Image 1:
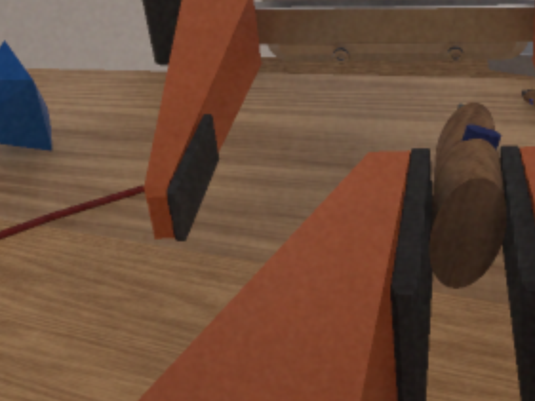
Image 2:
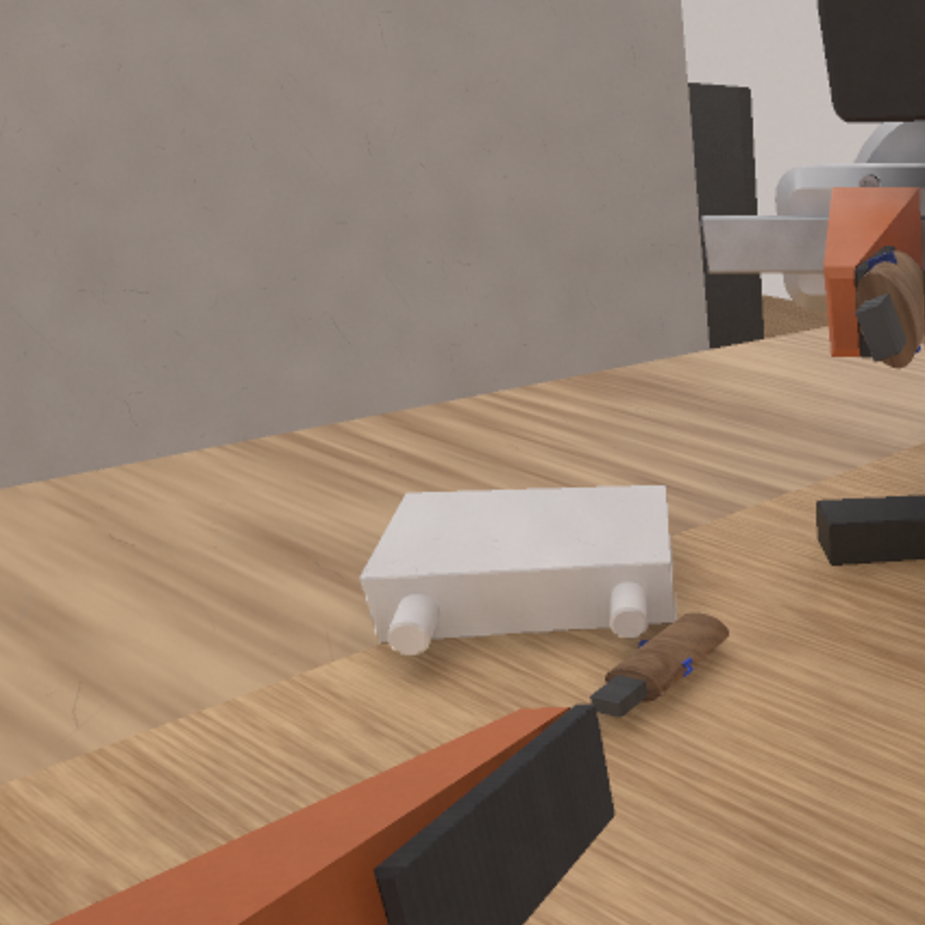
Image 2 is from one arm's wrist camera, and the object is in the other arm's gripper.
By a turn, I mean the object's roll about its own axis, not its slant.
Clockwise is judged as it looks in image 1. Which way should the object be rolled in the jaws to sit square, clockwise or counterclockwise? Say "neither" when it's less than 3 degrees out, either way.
counterclockwise
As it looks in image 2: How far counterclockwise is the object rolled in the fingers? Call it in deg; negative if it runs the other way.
18.5
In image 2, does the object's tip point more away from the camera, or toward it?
toward
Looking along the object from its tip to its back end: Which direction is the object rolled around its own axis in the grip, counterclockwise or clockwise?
counterclockwise
